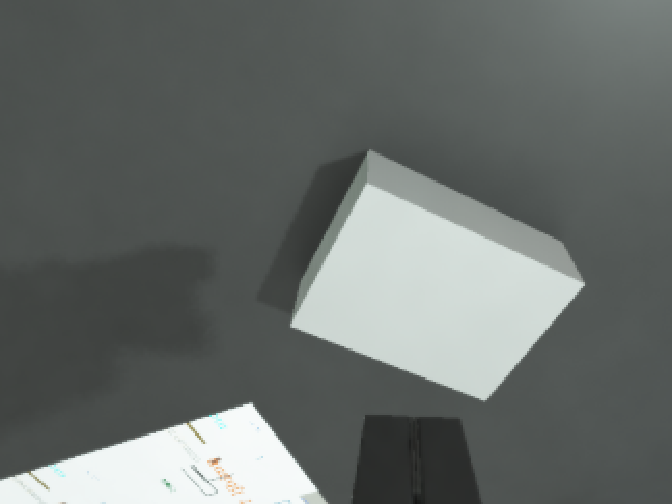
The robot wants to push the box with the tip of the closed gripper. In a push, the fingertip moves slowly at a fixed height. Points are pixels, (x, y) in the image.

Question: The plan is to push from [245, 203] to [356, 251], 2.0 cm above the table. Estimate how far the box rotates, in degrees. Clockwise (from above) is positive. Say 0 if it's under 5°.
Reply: 0

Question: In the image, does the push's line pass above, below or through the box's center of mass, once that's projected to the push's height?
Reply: Through it
